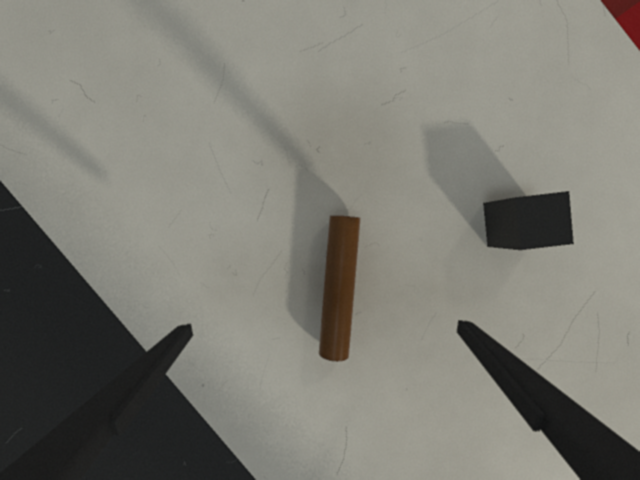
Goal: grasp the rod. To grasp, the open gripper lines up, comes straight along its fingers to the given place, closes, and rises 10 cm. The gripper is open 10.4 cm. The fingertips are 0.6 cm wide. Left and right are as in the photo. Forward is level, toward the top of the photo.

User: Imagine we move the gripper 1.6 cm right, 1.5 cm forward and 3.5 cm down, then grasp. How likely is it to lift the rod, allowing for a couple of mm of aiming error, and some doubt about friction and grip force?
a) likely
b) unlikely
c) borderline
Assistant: c

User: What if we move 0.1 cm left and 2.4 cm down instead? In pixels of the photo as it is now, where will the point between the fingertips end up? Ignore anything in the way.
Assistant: (320, 309)

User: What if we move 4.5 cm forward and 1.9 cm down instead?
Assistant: (323, 214)
